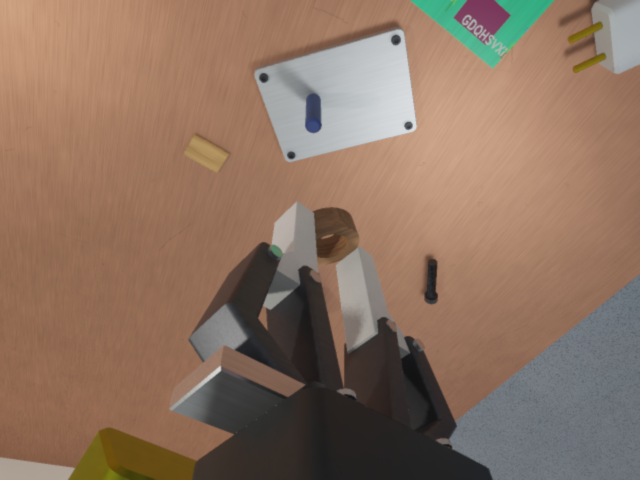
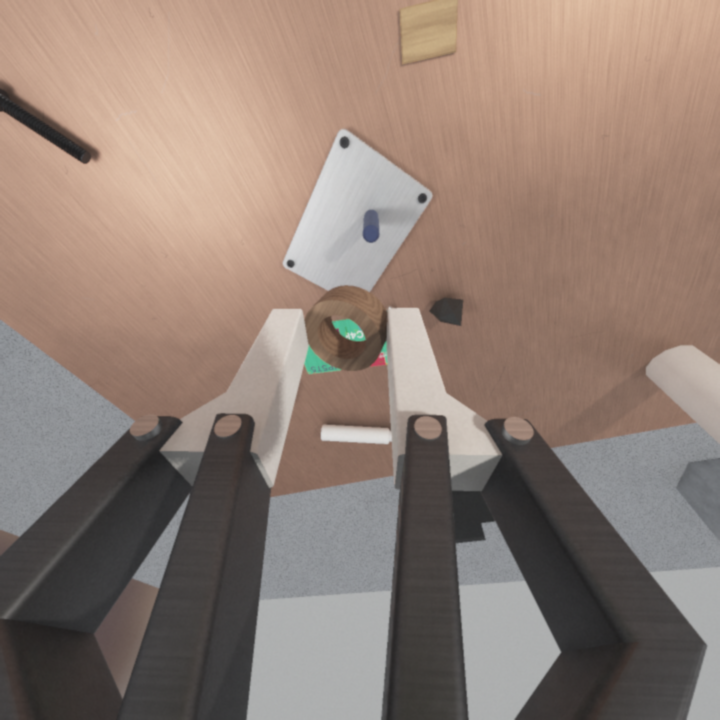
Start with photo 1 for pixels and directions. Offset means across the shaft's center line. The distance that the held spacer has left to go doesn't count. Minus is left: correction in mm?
-5 mm
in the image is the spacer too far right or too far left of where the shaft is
too far right
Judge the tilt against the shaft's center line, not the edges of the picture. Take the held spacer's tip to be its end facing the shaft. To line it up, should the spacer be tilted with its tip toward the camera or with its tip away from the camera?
Tilt it 12.5° with its tip away from the camera.
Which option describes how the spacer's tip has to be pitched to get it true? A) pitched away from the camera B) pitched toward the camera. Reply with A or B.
A
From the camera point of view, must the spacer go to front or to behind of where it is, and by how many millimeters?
To front, 3 mm
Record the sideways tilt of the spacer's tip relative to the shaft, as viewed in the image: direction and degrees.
Left, 12.0°
